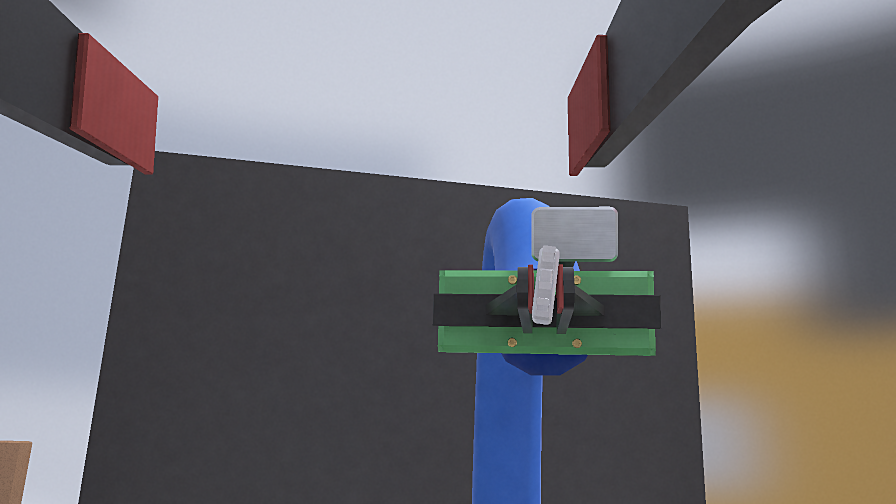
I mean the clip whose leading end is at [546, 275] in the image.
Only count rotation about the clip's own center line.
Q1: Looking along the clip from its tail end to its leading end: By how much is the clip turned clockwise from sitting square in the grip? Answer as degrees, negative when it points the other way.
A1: -7
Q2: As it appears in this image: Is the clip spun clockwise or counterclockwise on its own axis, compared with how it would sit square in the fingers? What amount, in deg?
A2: 7° clockwise
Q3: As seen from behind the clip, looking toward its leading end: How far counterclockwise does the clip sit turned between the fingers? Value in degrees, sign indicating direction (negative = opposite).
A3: 7
